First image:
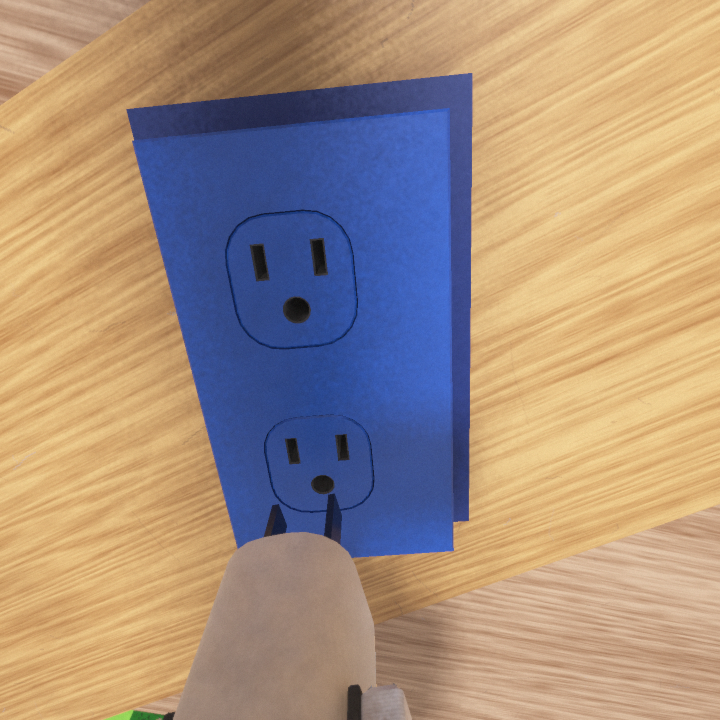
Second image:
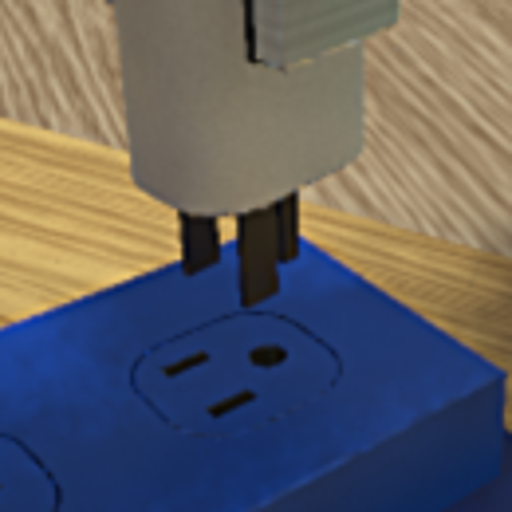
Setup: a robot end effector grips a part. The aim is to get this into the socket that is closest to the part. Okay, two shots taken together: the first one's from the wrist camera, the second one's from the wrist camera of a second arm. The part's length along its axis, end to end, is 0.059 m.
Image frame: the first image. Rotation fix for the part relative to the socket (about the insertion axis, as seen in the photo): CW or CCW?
CW
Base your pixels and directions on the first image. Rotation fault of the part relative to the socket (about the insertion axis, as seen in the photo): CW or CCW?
CCW
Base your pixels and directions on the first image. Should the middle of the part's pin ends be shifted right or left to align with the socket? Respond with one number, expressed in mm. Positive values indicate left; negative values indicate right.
0.6
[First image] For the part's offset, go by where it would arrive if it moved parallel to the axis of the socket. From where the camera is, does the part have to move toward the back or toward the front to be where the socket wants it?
front
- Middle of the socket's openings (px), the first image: (320, 466)
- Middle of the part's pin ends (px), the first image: (313, 526)
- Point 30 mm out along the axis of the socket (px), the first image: (306, 560)
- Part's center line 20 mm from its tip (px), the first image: (302, 608)
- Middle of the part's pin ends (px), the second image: (256, 271)
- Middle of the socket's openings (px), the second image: (236, 370)
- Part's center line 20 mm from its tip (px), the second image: (250, 153)
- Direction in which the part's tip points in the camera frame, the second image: [-0.03, 0.88, 0.48]
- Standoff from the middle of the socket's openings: 16.7 mm
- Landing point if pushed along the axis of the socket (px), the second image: (260, 361)
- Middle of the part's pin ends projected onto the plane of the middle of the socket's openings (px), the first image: (320, 479)
